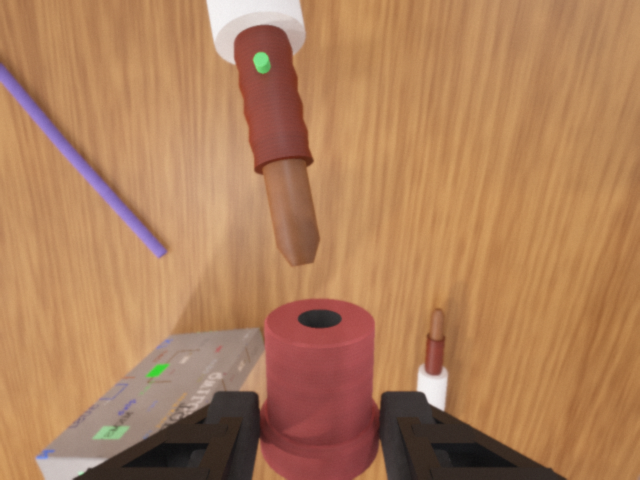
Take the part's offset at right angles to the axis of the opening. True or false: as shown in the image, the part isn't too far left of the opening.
False

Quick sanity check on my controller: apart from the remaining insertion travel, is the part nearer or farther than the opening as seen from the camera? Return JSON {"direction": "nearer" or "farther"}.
{"direction": "nearer"}

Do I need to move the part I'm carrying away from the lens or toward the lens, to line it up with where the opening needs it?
I need to move it away from the lens.

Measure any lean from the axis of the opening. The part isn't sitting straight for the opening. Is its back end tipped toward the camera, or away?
Away

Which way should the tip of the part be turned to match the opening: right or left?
Left
